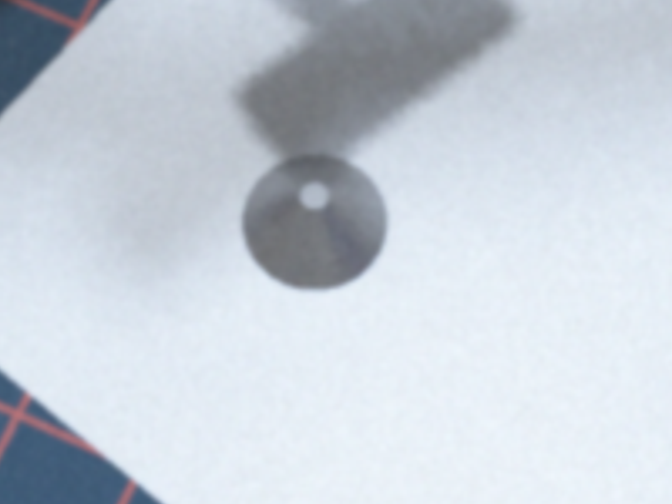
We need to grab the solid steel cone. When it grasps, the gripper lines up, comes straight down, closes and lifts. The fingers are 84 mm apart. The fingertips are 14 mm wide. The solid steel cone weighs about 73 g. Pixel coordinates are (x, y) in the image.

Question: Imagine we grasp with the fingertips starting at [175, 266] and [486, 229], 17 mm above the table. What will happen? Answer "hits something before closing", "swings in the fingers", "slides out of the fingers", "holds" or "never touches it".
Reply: never touches it
